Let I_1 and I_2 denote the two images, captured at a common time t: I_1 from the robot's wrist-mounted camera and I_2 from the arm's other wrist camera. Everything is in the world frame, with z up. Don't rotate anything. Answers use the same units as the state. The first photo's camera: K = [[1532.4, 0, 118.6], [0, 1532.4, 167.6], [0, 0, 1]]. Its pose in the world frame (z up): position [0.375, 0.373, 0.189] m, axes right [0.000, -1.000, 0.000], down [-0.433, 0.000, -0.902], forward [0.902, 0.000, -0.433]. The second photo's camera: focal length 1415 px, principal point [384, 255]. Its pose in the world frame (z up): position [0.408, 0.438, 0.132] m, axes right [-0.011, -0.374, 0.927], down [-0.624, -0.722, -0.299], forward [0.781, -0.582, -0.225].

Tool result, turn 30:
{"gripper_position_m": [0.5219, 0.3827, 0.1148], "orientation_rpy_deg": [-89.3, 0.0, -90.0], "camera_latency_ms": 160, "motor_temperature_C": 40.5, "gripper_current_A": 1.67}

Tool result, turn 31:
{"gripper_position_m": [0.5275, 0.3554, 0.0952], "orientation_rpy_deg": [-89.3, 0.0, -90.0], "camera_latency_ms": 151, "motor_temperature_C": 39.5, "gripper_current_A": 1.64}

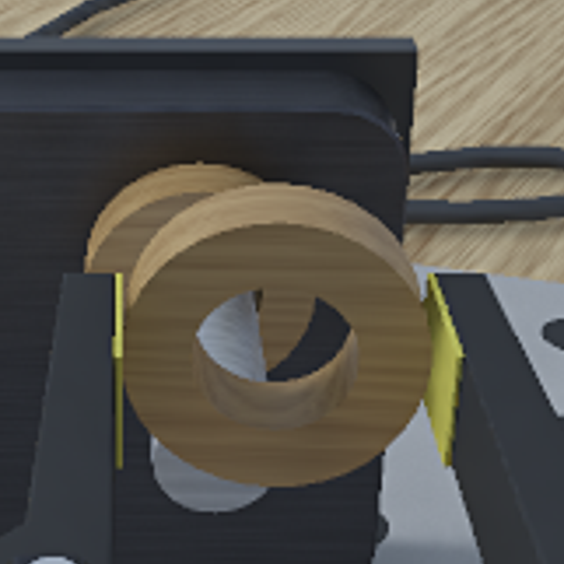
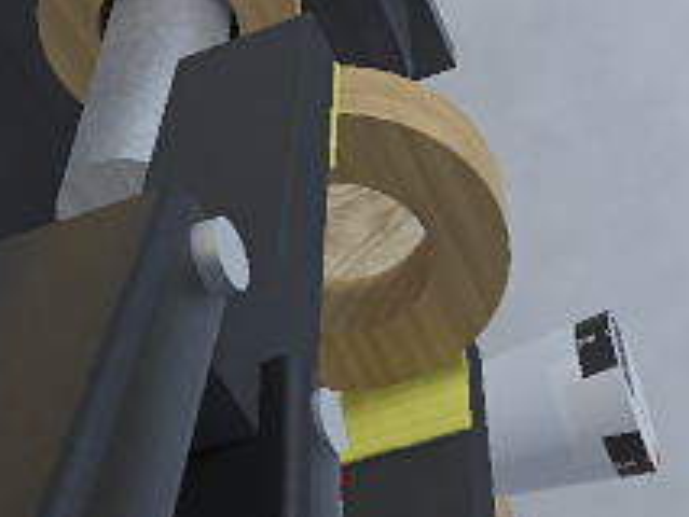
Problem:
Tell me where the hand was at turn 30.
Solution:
[0.5219, 0.3827, 0.1148]
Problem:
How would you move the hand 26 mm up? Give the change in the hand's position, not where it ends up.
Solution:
[0.0000, 0.0000, 0.0260]
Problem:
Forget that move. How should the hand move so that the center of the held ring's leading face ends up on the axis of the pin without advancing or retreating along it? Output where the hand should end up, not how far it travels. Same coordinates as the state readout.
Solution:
[0.5275, 0.3613, 0.0719]
